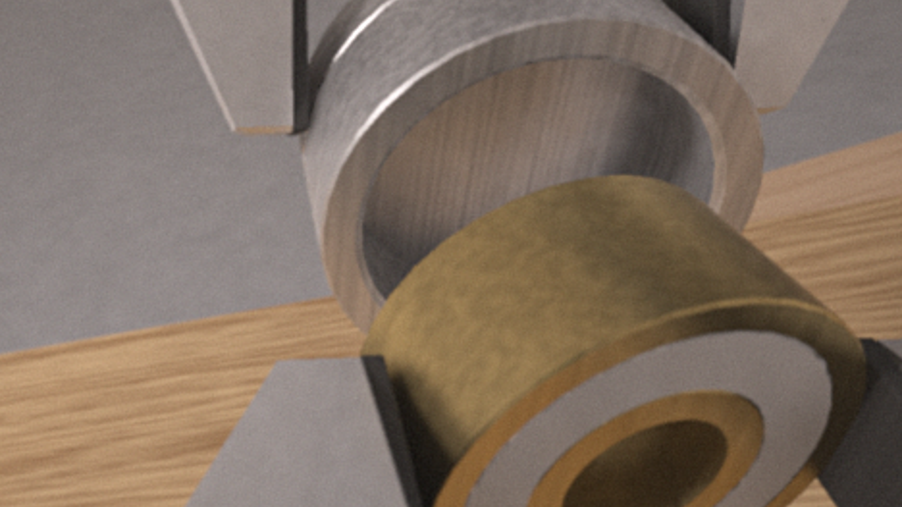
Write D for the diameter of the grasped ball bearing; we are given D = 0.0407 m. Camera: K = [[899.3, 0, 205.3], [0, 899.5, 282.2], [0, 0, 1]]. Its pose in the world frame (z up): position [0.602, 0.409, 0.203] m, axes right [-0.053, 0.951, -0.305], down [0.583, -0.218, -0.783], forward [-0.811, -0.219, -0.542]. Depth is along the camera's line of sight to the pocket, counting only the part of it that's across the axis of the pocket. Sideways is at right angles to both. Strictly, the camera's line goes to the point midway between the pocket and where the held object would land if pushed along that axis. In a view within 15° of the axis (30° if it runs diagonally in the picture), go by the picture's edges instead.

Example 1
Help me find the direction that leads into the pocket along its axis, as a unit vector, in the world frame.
[-1.00, -0.05, 0.07]
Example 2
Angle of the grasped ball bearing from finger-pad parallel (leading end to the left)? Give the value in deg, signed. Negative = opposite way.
11
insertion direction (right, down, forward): [-0.01, -0.62, 0.78]
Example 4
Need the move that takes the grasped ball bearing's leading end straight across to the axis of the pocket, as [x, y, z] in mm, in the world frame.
[-0.3, 5.3, -0.5]
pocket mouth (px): (536, 223)
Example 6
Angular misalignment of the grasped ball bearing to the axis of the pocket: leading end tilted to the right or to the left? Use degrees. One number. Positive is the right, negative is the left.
-10
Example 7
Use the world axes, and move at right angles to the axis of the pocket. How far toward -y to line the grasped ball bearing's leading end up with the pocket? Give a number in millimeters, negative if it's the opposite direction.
-5
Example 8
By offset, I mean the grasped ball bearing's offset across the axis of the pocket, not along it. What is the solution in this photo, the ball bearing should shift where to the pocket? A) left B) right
B
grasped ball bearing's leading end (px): (542, 345)
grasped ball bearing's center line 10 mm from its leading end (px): (594, 414)
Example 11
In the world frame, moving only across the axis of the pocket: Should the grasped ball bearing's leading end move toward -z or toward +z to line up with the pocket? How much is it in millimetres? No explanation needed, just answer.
-z, 1 mm
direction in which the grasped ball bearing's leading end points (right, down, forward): [-0.21, -0.61, 0.77]
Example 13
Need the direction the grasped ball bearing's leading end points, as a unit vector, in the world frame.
[-0.97, -0.23, 0.12]
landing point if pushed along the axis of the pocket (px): (490, 231)
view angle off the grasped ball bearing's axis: 53 deg
